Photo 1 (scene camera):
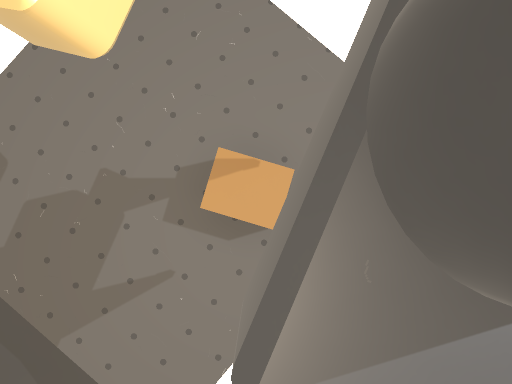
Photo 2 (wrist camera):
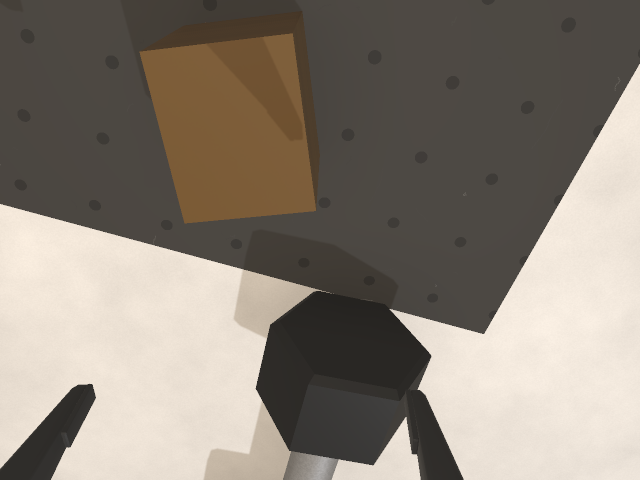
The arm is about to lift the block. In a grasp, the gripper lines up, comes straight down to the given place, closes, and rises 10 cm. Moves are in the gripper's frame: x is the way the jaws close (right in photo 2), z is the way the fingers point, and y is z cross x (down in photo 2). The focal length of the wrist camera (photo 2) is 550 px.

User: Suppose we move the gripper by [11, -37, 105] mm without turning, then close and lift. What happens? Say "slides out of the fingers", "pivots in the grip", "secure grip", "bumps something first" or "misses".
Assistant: bumps something first

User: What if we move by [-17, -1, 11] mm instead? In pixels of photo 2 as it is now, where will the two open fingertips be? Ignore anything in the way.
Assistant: [43, 355] and [331, 360]

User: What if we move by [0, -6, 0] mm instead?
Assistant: [90, 369] and [408, 375]

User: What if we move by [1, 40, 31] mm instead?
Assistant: [158, 412] and [388, 416]

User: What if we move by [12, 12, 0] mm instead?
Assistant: [150, 426] and [448, 431]

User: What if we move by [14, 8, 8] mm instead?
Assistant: [167, 390] and [453, 395]
